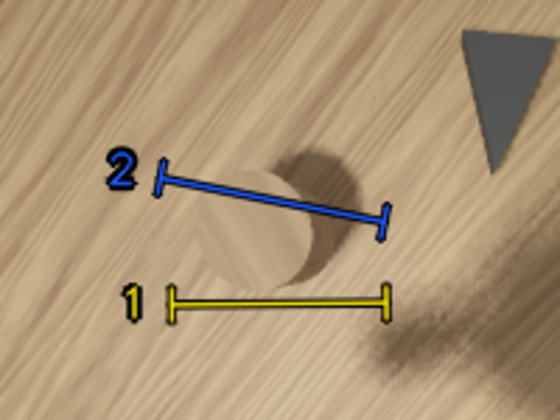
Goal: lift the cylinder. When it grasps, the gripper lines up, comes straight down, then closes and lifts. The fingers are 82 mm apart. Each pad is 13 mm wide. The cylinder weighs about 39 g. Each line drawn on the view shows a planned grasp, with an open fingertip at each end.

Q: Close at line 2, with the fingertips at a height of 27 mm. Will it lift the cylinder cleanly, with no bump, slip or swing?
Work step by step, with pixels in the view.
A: Open fingertips: [160, 178] and [383, 222]
Way in: clear.
The fingers overlap it by 29 mm from their tips.
Width at the pads: 35 mm
Once gripped, the pads press on it about 20° from head-on.
Weight: about 39 g
Center of mass: [272, 234], 12 mm horizontally from the middle of where it's gripped
The pads can hold that.
Answer: Yes.
